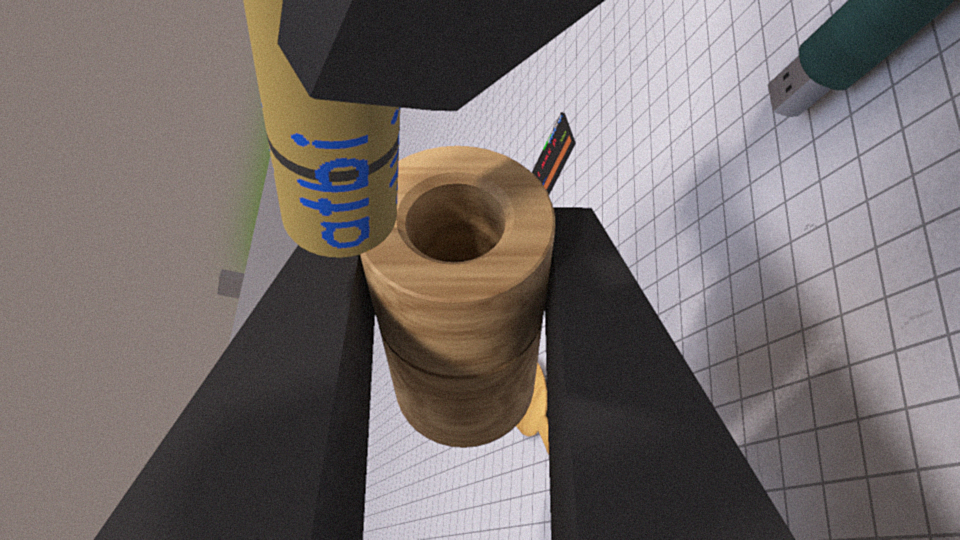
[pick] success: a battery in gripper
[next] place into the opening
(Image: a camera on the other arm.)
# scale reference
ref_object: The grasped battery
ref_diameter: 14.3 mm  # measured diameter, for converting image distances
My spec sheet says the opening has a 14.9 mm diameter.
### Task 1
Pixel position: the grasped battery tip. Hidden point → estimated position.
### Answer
[340, 213]

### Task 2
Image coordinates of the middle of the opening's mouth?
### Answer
[455, 216]

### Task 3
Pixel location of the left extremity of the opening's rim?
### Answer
[405, 223]

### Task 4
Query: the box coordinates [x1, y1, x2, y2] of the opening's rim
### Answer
[404, 178, 505, 257]

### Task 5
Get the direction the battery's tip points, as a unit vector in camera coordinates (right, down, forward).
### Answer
[-0.12, 0.57, 0.81]

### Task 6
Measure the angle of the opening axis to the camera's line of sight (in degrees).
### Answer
39

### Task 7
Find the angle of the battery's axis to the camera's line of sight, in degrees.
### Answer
39

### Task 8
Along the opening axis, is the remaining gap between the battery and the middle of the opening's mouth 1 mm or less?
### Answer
no

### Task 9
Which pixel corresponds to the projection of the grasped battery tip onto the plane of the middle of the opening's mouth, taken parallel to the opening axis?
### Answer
[354, 265]

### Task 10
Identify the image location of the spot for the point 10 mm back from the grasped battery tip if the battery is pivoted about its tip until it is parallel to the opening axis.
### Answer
[325, 158]

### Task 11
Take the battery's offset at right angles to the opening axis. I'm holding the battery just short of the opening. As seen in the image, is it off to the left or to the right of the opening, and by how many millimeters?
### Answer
To the left, 15.3 mm

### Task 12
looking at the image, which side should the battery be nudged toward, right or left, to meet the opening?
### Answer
right

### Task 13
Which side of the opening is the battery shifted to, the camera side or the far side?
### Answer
The camera side, 6.1 mm.

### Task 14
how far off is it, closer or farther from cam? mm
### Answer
closer, 6.1 mm

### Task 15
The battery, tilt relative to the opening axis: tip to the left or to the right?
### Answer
left
